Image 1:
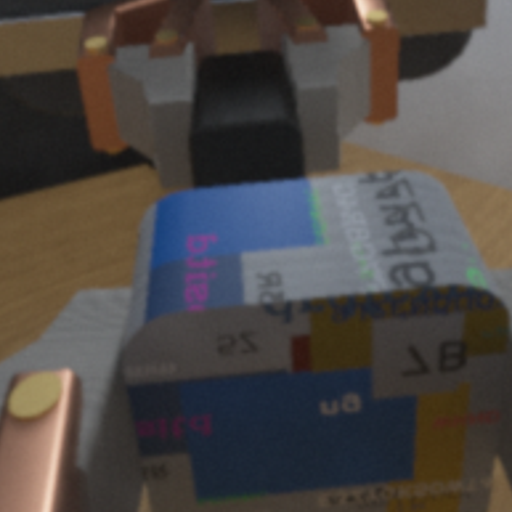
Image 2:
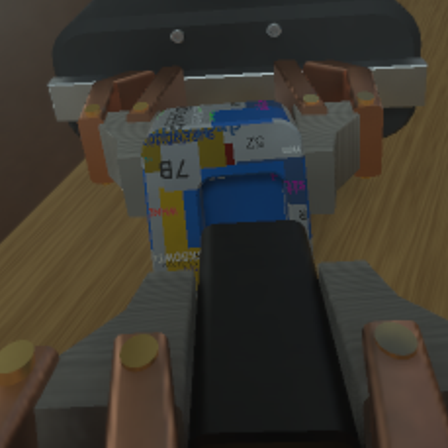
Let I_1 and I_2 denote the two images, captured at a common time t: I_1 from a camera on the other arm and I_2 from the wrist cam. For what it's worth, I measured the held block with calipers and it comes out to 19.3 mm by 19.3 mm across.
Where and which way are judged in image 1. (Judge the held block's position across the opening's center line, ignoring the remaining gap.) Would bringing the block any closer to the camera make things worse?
Yes
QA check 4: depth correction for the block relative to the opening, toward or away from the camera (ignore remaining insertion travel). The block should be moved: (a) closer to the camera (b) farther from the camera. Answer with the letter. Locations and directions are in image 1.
b
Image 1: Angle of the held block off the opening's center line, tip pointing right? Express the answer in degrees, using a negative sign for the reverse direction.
-1
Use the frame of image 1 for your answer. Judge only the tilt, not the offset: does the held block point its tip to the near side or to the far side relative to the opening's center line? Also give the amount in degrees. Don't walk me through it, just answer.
Near side, 10 degrees
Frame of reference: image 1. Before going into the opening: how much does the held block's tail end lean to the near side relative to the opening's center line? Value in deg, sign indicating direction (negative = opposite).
-10
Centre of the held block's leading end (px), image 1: (249, 176)
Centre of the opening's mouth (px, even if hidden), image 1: (269, 318)
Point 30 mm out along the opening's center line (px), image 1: (253, 162)
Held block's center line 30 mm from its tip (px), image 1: (243, 97)
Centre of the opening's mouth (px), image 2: (245, 219)
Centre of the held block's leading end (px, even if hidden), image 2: (255, 263)
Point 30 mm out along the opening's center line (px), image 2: (255, 320)
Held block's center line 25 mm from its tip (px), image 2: (270, 422)
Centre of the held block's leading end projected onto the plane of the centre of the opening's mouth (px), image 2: (248, 202)
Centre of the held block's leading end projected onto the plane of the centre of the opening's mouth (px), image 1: (260, 297)
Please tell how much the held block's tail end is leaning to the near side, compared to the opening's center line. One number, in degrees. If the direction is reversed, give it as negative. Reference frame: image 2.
-10
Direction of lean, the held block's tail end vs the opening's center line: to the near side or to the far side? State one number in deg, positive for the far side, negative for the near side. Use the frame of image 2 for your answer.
10
